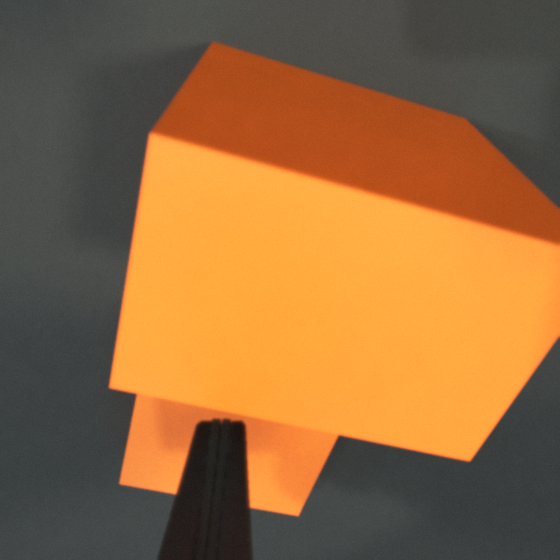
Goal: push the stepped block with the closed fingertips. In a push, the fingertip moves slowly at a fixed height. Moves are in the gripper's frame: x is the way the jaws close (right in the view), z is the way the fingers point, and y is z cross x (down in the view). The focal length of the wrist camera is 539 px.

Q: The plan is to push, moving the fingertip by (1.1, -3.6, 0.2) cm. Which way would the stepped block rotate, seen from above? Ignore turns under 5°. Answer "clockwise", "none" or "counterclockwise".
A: clockwise

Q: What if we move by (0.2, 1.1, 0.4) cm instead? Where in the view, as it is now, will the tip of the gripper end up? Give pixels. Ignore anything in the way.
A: (237, 450)

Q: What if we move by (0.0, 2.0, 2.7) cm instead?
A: (236, 398)

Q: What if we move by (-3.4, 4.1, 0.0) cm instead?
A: (85, 544)

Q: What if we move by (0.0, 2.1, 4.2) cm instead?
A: (240, 357)

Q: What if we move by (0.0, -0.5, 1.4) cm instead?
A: (227, 359)

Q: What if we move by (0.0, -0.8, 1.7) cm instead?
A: (228, 336)

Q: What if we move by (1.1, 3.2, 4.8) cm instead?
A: (279, 370)

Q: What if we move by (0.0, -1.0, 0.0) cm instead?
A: (219, 395)
